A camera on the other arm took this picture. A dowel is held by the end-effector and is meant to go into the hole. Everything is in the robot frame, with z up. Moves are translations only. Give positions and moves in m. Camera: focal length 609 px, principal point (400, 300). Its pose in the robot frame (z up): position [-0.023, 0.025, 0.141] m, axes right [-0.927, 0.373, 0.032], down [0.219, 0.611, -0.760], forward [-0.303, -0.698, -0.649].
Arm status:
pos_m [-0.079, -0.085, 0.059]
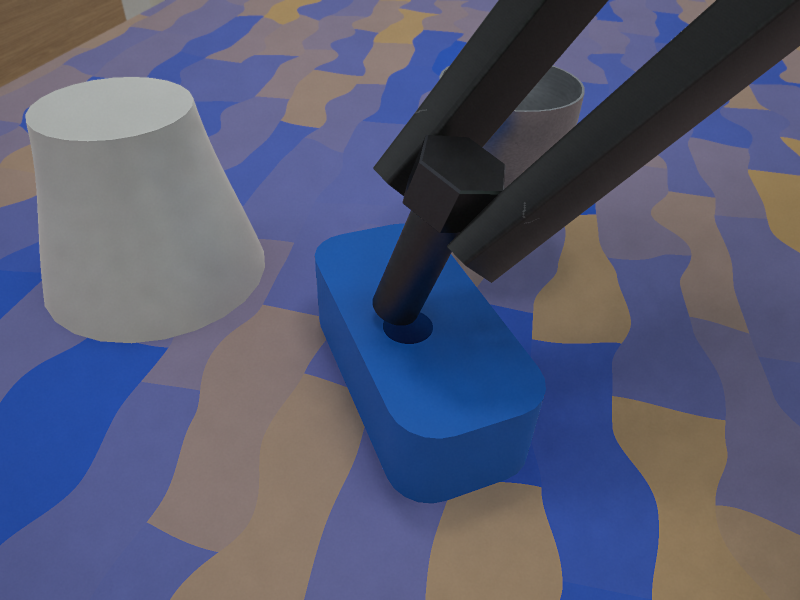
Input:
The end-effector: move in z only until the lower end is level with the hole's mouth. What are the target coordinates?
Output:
[-0.079, -0.085, 0.057]
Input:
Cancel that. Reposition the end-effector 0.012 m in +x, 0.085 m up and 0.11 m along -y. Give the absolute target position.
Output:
[-0.067, -0.195, 0.144]
